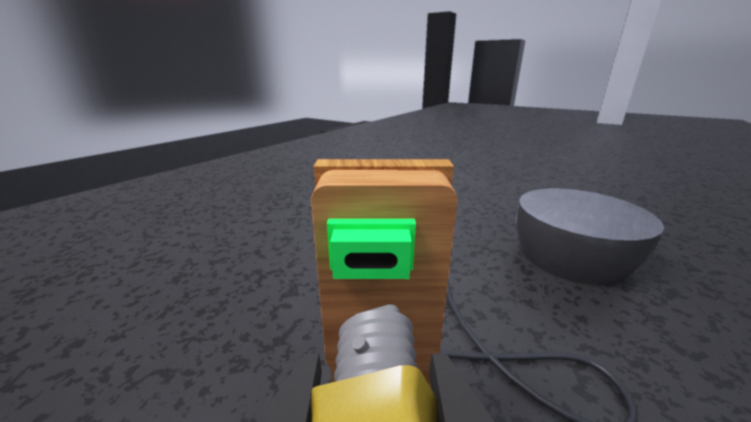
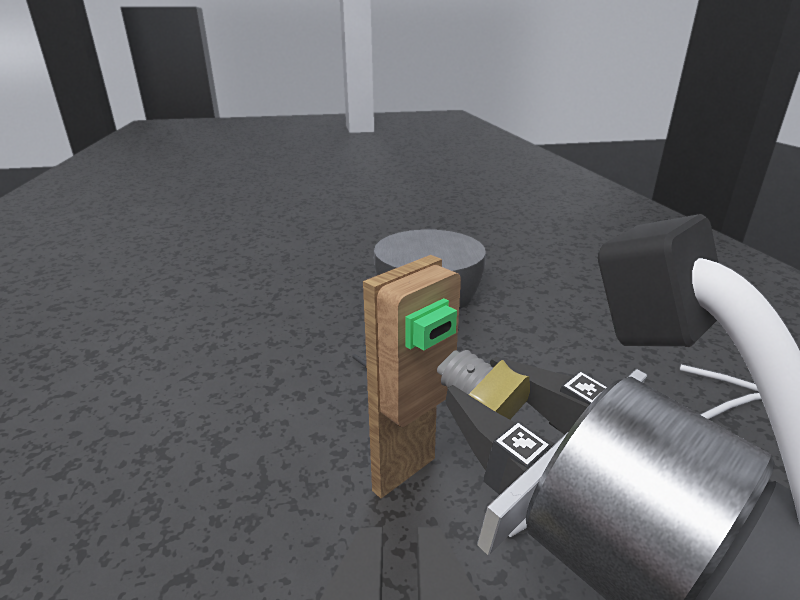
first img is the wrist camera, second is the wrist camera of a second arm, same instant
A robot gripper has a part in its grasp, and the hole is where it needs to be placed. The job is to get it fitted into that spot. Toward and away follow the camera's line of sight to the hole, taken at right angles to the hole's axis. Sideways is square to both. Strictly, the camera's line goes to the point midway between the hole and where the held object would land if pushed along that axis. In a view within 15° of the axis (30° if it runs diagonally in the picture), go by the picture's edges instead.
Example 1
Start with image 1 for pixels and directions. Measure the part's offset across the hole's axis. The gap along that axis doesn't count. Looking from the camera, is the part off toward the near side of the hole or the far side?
Far side
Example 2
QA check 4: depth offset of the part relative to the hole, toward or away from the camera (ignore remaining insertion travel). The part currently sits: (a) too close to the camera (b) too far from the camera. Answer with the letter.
b
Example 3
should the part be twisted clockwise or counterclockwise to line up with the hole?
clockwise
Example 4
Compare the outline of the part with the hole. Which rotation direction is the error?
Counterclockwise
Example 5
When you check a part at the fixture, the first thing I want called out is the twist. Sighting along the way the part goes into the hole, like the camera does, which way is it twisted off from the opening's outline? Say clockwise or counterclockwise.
counterclockwise
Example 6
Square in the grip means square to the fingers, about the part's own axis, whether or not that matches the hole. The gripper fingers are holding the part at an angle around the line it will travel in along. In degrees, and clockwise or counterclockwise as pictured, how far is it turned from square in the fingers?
23 degrees, counterclockwise
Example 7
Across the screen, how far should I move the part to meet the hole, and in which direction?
2 mm to the left
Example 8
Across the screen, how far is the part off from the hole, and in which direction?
2 mm to the right
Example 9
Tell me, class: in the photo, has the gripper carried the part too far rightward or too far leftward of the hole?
It has carried it too far rightward.
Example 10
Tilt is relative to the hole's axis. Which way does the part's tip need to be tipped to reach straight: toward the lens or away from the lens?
Away from the lens, by 7°.
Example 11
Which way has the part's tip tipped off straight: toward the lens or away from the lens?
Toward the lens, by 7°.
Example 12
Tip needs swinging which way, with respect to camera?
Away from the camera.
